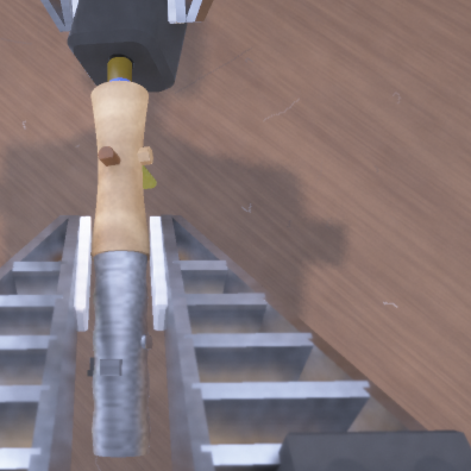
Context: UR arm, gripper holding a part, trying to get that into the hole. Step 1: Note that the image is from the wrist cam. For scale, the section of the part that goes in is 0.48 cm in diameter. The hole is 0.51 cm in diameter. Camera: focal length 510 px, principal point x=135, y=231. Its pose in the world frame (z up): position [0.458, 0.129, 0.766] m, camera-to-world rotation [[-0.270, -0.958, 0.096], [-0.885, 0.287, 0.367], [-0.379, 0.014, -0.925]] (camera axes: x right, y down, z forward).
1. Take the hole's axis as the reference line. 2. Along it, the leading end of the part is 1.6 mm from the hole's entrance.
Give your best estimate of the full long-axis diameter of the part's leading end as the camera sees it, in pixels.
24
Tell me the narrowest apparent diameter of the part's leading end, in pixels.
14
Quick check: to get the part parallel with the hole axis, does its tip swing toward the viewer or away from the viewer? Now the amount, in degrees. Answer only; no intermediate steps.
2° toward
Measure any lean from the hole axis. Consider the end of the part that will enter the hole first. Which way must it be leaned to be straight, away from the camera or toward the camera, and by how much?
Toward the camera, 2°
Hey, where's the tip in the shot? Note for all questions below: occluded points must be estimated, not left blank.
x=119, y=63
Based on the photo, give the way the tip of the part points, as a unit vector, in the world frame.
[0.95, -0.16, -0.27]
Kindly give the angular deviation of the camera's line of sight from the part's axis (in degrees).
56
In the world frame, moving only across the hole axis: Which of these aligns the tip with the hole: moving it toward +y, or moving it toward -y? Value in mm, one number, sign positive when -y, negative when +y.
-1
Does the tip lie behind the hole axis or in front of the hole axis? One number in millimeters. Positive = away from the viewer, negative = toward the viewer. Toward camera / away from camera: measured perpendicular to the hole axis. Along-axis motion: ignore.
-2
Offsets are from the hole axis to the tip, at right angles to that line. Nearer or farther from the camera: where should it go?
farther
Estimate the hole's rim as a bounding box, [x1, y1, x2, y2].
[108, 54, 133, 70]
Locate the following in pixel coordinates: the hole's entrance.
x=121, y=62
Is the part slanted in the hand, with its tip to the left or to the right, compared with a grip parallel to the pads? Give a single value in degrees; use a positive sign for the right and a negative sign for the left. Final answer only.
0
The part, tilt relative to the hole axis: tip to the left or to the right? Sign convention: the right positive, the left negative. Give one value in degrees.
-13
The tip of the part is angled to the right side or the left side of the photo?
It is angled to the left side.
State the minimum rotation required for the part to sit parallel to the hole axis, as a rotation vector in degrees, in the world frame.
[-2, 5, -11]
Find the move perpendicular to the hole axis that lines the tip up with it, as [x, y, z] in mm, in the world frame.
[-0.3, 0.9, -1.6]
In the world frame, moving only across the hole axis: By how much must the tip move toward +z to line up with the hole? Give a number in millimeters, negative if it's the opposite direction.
-2
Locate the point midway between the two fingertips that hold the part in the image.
x=120, y=228
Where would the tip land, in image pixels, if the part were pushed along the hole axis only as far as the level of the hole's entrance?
x=121, y=56
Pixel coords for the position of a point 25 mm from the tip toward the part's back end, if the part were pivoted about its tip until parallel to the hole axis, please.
x=89, y=181
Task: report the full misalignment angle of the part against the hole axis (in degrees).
13
